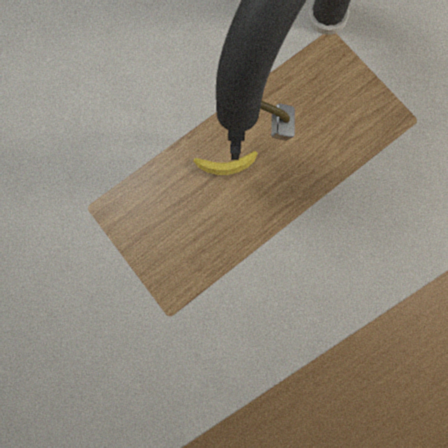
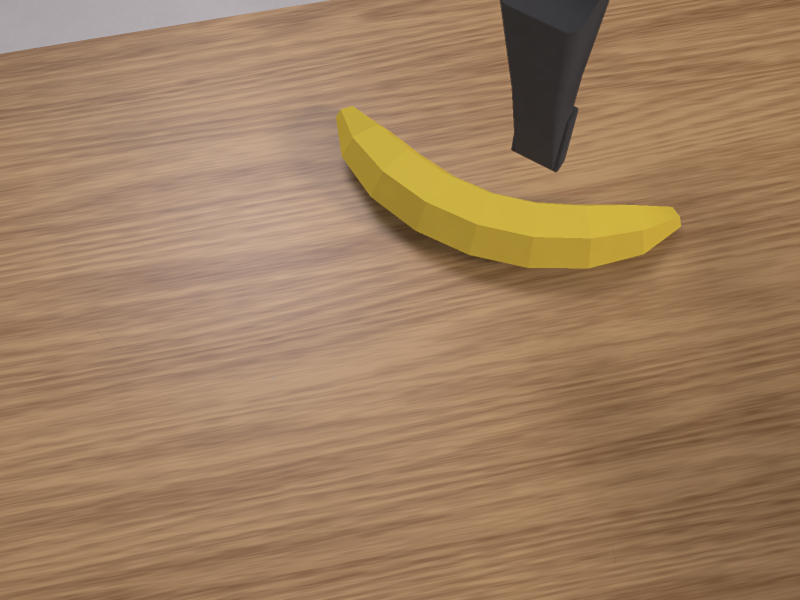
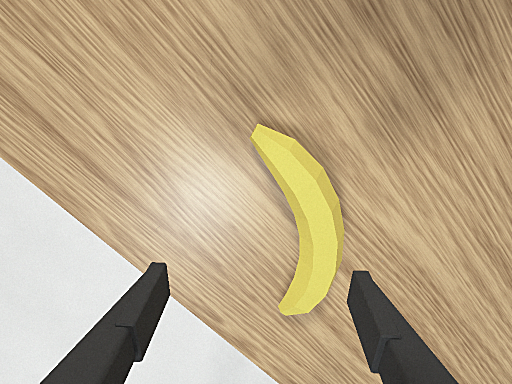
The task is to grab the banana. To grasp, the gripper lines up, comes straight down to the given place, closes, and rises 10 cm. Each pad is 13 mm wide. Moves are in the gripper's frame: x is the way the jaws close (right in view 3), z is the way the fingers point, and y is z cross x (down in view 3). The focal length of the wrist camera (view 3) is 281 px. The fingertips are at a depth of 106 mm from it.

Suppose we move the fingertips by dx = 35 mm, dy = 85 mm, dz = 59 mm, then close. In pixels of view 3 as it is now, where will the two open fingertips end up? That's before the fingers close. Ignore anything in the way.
[258, 319] and [357, 324]

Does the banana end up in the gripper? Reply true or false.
false
